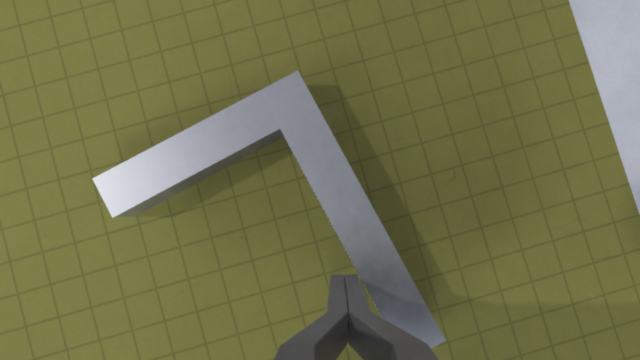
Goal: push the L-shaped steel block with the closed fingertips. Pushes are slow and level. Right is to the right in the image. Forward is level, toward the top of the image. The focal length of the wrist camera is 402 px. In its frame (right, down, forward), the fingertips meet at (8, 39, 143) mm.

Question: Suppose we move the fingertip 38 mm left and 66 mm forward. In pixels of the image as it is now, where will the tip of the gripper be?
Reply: (237, 106)

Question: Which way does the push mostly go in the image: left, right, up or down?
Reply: up

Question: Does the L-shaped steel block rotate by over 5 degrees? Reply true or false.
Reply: false

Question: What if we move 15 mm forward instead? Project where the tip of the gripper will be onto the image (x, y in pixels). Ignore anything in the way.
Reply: (343, 247)

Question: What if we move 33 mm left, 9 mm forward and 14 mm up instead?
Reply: (242, 269)

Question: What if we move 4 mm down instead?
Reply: (342, 286)
